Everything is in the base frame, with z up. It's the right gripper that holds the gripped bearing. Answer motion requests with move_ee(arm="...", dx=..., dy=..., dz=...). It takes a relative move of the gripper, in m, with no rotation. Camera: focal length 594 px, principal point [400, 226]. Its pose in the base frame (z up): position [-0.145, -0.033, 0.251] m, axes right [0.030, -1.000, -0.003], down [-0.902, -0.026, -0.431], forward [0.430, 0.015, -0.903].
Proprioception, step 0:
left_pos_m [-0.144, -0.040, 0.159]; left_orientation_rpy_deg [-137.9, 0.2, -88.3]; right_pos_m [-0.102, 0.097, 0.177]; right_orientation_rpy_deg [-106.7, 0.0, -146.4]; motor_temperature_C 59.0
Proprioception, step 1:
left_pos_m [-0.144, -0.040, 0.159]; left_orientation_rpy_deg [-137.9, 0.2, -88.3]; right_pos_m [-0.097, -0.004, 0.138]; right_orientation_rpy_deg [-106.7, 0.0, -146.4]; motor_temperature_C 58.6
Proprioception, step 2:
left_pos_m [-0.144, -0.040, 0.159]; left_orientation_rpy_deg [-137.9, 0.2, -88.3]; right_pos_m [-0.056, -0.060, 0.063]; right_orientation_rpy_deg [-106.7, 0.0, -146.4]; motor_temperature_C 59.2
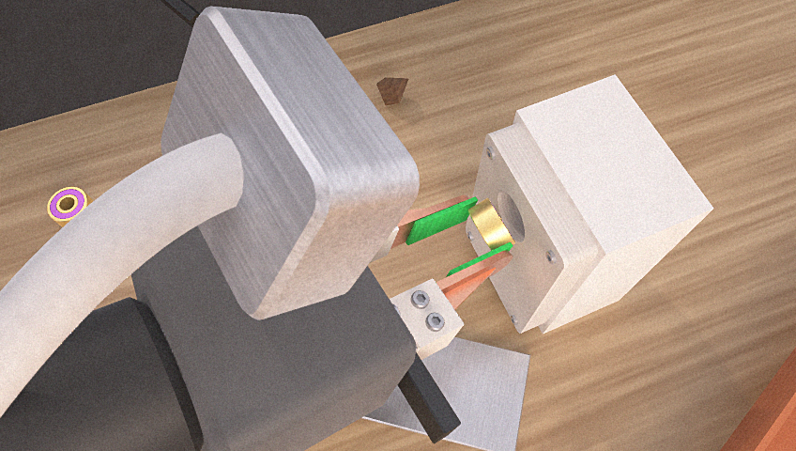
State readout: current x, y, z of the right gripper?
[-0.056, -0.060, 0.063]
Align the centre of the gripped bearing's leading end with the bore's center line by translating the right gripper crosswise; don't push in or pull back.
move_ee(arm="right", dx=0.000, dy=0.000, dz=0.000)
